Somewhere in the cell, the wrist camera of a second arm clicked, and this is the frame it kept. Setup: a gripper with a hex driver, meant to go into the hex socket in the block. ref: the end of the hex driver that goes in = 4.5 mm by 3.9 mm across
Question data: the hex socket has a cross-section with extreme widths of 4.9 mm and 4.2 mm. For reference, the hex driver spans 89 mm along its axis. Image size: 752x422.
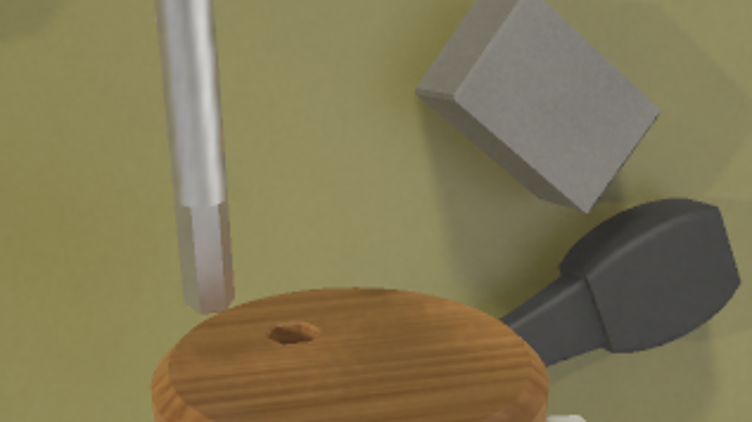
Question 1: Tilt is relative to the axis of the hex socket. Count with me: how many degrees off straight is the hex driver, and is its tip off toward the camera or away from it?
6 degrees, away from the camera.
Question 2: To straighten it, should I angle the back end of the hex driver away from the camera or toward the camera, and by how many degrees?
Away from the camera, 6 degrees
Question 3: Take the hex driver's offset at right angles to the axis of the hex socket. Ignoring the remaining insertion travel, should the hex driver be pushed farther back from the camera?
Yes.
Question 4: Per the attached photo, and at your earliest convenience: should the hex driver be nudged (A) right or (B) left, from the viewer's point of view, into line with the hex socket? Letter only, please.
A
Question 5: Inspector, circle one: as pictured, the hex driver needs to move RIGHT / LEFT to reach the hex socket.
Right
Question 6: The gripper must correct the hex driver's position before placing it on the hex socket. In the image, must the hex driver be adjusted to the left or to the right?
To the right
